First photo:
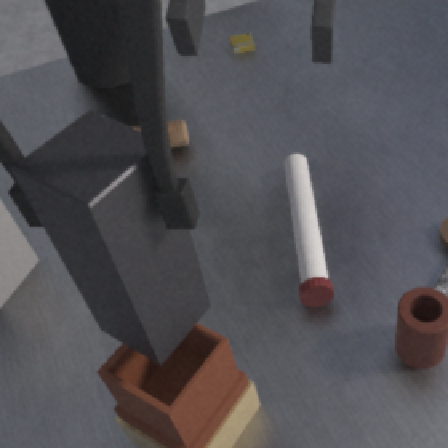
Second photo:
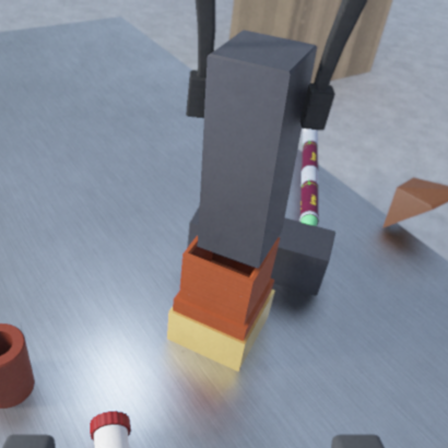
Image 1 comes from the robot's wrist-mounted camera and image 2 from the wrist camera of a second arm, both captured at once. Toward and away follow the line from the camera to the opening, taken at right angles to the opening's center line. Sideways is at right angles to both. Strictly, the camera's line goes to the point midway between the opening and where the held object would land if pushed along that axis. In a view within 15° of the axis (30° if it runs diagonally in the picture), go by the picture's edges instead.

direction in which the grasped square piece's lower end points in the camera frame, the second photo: [-0.04, 0.74, 0.67]
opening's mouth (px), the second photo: [232, 245]
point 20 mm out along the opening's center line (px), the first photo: [148, 325]

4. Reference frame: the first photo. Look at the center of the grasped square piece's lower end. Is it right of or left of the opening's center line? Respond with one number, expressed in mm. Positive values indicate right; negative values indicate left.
3.4

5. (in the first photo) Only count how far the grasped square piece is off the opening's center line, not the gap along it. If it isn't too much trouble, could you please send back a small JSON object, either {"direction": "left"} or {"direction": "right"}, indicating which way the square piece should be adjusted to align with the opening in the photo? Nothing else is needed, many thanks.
{"direction": "left"}

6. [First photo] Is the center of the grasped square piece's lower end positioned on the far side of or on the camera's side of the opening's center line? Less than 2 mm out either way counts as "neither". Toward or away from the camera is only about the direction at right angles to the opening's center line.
far side
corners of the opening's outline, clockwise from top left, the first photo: [159, 310], [218, 340], [168, 405], [107, 369]
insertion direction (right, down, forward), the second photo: [-0.08, 0.72, 0.69]

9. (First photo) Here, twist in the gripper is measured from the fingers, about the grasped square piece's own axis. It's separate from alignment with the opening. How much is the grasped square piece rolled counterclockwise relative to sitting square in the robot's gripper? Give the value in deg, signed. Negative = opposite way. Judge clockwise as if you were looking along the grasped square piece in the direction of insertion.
-25.7

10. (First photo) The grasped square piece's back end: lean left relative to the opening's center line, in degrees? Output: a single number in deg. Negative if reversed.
-1.3
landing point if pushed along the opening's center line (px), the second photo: [237, 258]
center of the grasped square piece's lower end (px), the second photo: [240, 239]
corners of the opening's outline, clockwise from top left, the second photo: [217, 218], [273, 238], [249, 276], [190, 252]
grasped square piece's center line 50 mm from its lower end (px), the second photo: [253, 134]

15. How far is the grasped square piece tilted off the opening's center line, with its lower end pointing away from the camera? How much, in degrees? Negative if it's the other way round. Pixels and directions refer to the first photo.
2.2
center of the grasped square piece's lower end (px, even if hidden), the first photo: [157, 319]
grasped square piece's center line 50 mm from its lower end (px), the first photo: [120, 229]
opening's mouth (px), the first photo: [163, 354]
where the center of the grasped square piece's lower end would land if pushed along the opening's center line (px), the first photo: [164, 335]

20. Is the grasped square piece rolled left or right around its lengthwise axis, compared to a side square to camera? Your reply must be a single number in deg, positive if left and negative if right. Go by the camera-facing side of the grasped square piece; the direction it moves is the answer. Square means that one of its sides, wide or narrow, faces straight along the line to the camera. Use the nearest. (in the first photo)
-31.2
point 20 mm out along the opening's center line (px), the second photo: [238, 210]
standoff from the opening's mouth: 10.9 mm

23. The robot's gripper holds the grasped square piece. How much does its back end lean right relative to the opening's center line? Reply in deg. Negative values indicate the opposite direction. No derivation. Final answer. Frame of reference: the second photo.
-2.5
